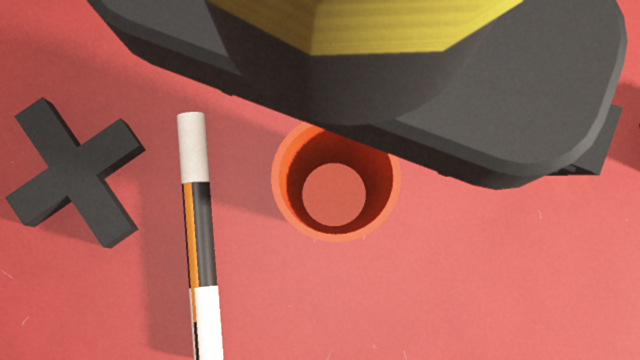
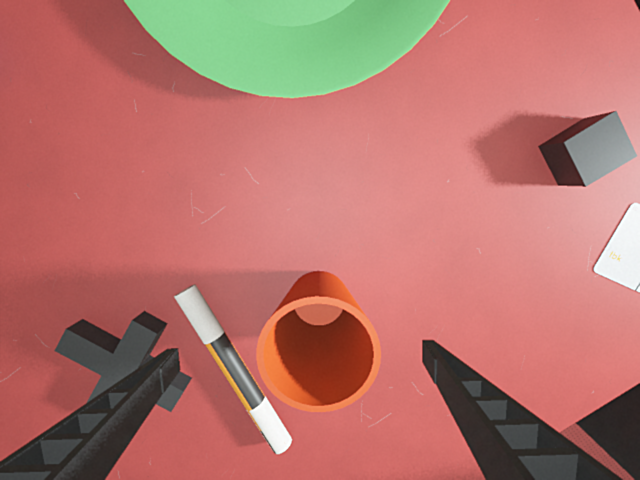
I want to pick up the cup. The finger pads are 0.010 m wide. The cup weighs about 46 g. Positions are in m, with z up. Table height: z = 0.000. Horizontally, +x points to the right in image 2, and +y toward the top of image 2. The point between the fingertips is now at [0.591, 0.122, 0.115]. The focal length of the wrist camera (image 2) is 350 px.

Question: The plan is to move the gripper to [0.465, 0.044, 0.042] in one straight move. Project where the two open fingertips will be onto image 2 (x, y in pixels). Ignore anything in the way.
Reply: [36, 413] and [186, 408]

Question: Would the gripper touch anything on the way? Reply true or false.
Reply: true

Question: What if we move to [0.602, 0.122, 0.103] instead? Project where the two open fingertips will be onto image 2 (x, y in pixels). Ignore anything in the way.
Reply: [216, 345] and [439, 337]

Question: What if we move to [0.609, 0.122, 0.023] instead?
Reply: [261, 287] and [408, 282]

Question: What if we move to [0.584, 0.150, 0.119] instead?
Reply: [149, 295] and [409, 286]
